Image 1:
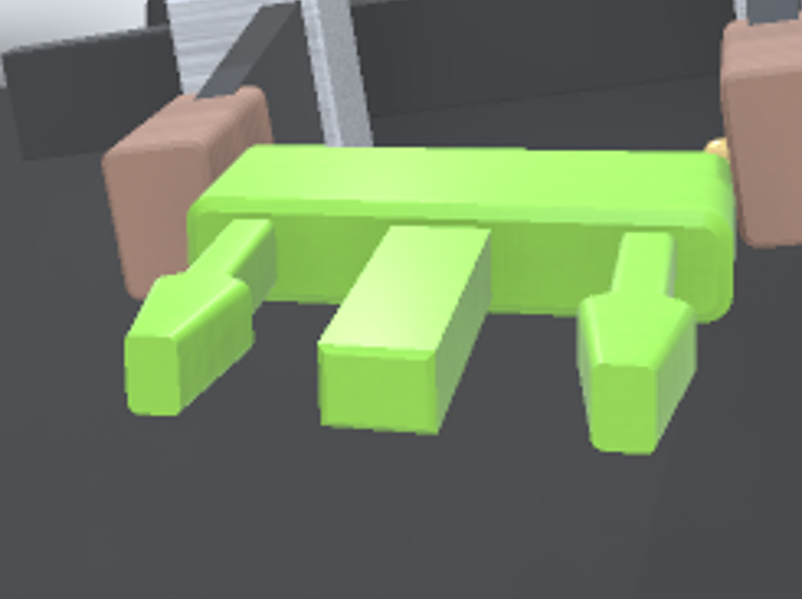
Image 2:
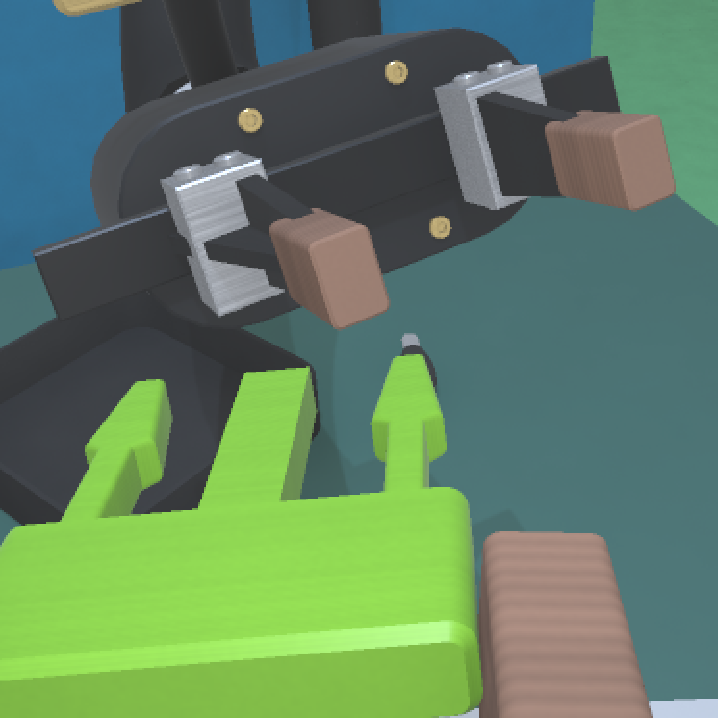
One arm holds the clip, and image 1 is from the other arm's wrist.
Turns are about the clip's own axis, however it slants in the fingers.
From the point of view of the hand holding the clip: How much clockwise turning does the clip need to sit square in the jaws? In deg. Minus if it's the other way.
7.8
